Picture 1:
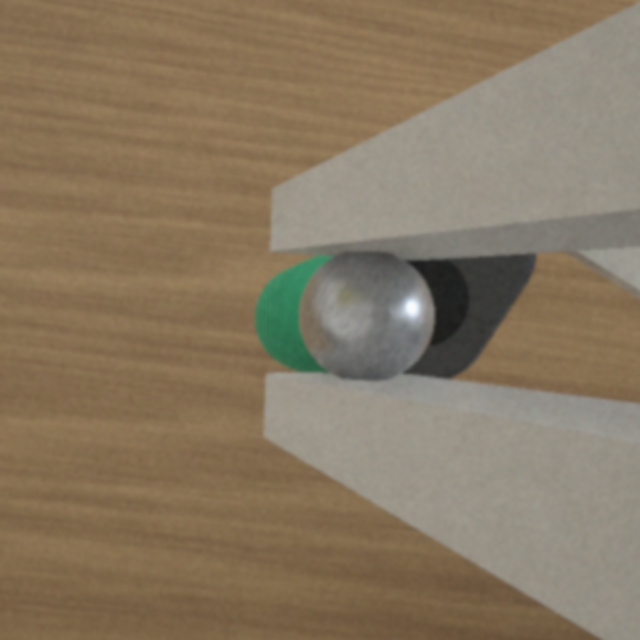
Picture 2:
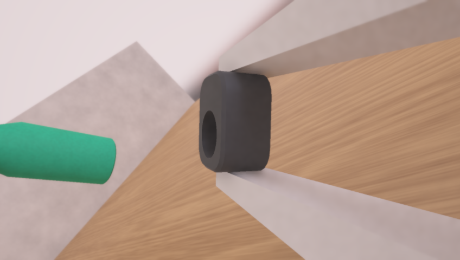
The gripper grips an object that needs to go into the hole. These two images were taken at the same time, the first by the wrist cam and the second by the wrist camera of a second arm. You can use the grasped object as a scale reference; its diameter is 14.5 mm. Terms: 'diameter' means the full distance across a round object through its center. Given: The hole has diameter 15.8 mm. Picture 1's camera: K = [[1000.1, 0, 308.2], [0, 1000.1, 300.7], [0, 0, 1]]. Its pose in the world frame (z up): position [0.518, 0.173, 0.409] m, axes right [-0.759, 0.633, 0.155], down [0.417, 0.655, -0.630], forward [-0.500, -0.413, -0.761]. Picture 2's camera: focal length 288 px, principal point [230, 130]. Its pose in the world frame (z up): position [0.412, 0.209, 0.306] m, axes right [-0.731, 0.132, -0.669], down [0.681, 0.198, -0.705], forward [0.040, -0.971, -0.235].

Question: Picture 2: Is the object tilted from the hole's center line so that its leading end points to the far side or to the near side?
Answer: Far side

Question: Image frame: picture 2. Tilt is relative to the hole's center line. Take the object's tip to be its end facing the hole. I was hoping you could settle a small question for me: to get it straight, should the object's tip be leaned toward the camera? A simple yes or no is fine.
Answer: Yes

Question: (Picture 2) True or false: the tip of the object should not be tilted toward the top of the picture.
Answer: False

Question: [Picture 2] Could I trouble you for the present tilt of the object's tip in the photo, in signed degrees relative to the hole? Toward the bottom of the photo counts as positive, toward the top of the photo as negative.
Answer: +10°

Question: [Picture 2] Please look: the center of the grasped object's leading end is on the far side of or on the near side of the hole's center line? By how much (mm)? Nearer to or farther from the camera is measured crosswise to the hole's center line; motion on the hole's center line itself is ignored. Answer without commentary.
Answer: Far side, 8.9 mm

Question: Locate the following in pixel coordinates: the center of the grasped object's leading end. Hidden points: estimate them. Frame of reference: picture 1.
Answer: [307, 317]

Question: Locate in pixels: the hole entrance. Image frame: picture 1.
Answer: [420, 299]

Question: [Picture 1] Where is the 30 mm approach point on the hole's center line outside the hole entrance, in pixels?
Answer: [393, 294]

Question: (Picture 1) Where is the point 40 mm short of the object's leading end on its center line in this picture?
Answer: [366, 315]

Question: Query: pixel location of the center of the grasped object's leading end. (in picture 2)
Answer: [107, 161]

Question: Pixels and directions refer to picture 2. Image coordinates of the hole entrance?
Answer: [208, 134]

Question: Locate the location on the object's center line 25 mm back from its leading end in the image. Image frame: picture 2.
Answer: [9, 148]

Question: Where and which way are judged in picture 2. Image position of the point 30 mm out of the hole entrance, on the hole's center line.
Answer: [109, 133]

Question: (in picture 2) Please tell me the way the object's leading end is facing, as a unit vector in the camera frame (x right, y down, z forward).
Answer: [0.74, 0.20, 0.64]

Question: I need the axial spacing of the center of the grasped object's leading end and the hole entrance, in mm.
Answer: 30.5 mm

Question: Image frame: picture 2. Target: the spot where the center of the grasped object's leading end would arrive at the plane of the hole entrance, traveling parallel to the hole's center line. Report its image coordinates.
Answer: [200, 158]

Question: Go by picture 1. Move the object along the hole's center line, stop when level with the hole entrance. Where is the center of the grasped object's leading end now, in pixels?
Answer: [349, 318]

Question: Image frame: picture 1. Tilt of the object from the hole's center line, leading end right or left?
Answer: Left

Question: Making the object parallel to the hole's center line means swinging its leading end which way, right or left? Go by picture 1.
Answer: Right
